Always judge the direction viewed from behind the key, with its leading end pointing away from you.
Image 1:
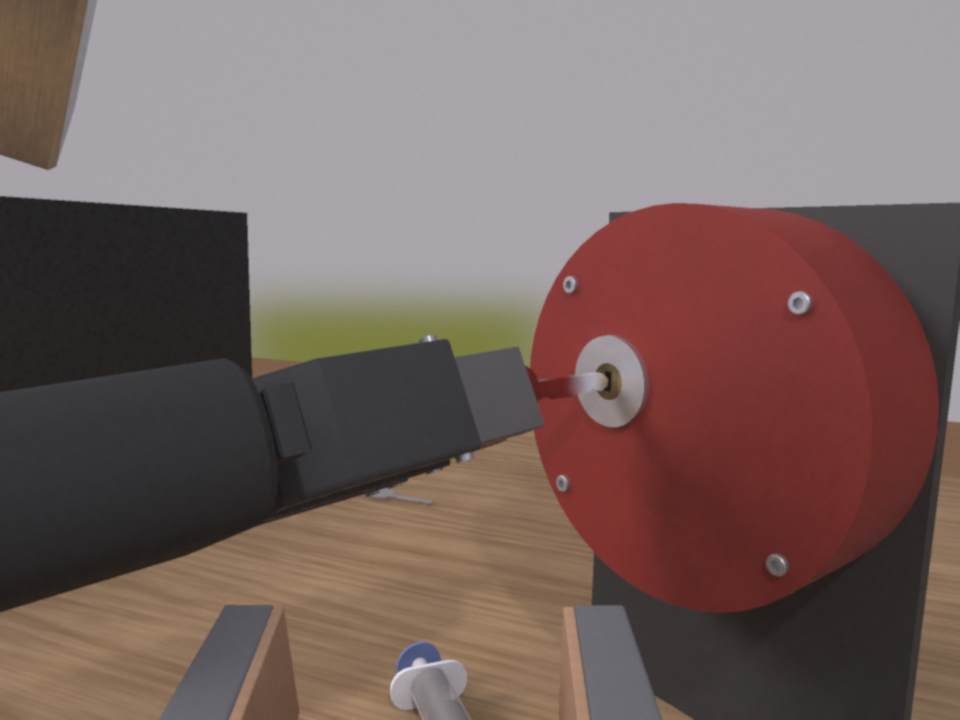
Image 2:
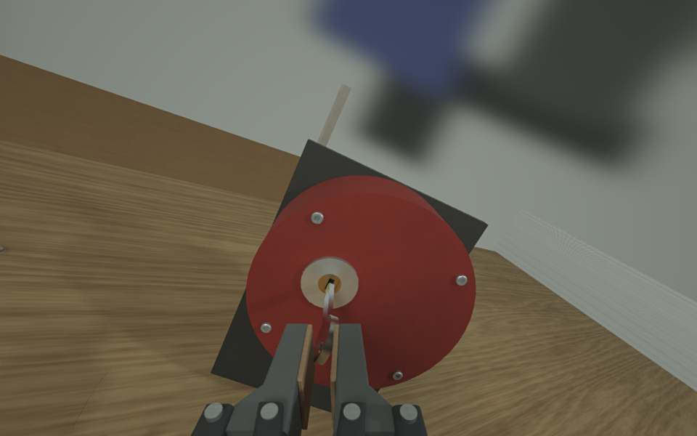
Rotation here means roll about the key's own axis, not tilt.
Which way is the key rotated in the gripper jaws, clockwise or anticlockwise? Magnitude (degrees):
clockwise, 26°

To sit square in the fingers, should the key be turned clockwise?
no

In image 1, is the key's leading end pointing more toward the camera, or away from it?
away
